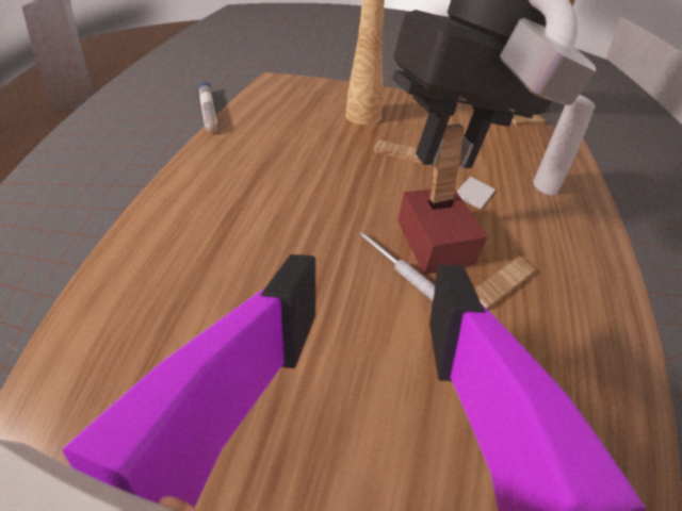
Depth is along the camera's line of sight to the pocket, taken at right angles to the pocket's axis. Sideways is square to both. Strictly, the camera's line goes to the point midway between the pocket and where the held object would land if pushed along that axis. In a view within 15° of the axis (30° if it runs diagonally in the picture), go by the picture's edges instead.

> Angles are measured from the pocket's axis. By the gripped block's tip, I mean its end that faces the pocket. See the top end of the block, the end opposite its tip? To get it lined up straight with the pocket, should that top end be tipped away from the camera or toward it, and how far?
Away from the camera, 2 degrees.
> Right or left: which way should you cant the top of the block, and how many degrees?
Right, 6 degrees
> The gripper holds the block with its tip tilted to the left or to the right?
The tip is tilted to the right.
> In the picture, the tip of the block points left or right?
right
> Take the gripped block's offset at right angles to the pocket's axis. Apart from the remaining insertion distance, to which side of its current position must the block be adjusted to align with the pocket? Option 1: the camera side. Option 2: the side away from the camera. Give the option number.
1
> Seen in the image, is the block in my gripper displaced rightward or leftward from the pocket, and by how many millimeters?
Leftward, 1 mm
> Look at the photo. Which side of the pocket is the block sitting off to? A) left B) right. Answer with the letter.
A
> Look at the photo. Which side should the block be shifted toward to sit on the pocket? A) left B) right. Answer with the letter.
B
